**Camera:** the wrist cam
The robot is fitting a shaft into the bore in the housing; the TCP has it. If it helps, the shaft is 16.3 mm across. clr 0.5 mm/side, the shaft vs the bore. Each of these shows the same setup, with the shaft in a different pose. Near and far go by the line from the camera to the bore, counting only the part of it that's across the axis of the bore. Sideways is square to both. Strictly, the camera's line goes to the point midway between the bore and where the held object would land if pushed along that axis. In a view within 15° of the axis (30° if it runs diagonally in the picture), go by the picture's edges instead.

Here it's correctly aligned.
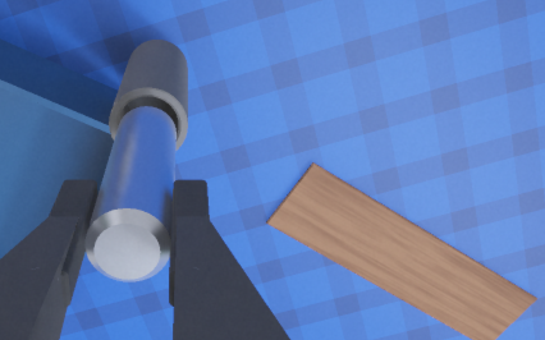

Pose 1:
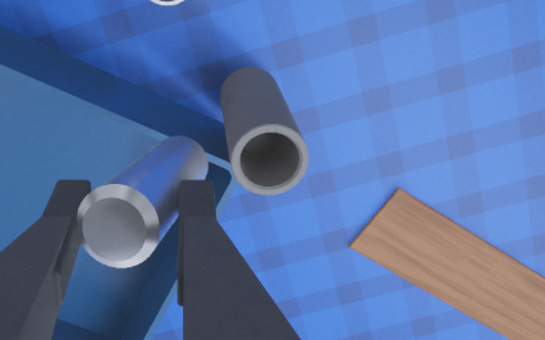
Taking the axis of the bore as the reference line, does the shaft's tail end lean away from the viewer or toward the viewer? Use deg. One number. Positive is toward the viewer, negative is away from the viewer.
14
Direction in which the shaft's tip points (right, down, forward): [0.18, -0.16, 0.97]

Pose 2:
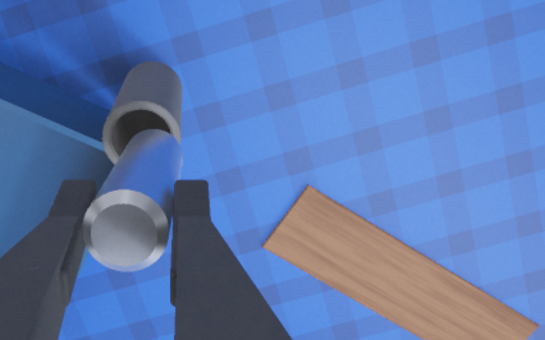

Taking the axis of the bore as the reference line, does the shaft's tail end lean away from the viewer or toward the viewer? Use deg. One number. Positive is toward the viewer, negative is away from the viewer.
5
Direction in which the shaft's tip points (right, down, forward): [0.02, -0.21, 0.98]

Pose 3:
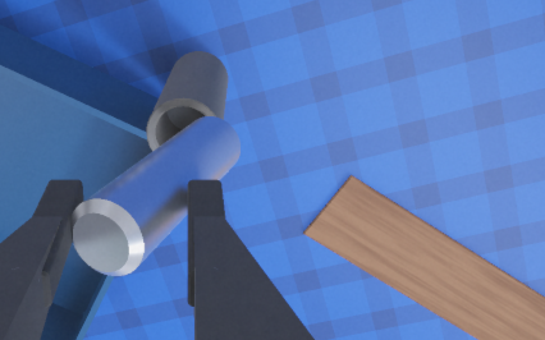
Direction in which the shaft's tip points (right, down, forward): [0.38, -0.31, 0.87]

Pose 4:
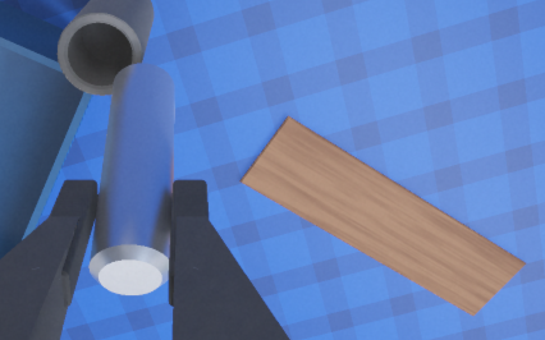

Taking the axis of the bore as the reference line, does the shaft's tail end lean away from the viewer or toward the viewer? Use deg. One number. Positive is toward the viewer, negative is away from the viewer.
-20
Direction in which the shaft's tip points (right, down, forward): [-0.02, -0.69, 0.72]

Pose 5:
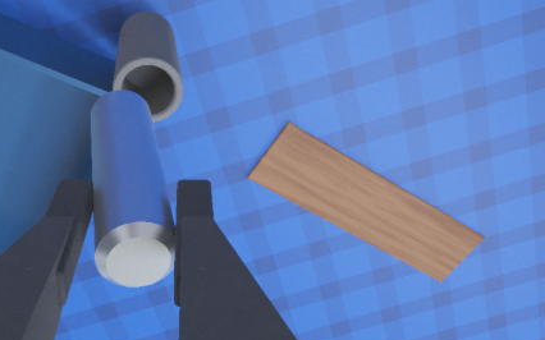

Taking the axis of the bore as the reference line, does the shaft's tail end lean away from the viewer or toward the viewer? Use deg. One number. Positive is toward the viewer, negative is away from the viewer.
-4
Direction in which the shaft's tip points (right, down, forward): [-0.17, -0.50, 0.85]

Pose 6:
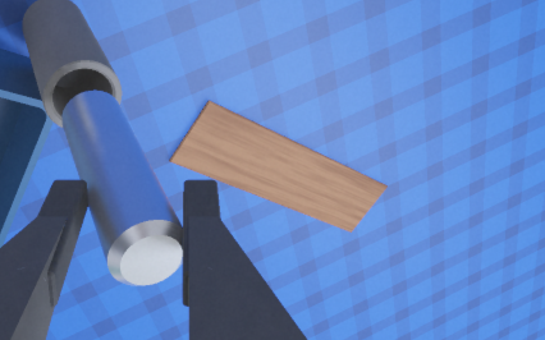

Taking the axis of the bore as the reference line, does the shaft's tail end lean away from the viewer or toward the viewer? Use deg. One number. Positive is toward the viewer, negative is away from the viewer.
0
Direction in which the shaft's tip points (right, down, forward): [-0.34, -0.49, 0.80]

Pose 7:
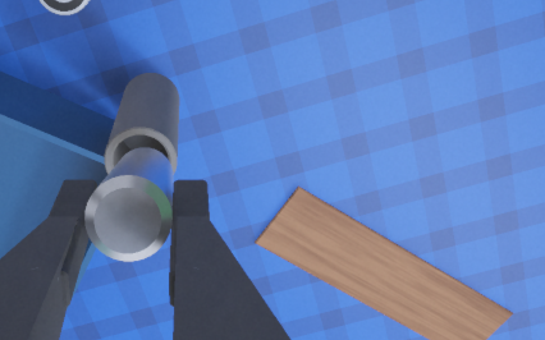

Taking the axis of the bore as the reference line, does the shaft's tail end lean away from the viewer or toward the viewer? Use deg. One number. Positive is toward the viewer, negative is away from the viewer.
18
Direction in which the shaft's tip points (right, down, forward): [-0.04, -0.08, 1.00]
